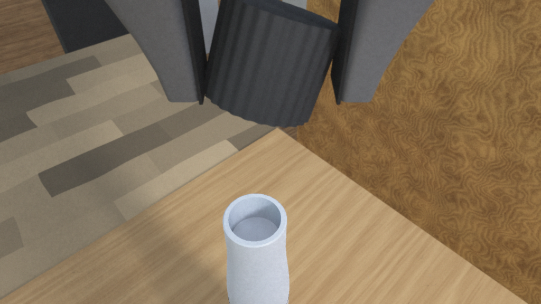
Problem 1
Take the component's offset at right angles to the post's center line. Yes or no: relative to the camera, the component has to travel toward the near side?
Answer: Yes

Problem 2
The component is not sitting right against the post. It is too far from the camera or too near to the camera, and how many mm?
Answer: Too far from the camera, by 7 mm.

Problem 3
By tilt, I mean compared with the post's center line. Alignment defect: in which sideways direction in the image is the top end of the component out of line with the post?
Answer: Right

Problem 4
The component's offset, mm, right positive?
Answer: 2 mm

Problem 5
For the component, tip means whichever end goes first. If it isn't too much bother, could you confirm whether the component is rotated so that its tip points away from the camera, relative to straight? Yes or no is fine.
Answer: No

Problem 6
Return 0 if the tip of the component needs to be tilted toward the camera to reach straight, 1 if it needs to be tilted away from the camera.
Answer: 1
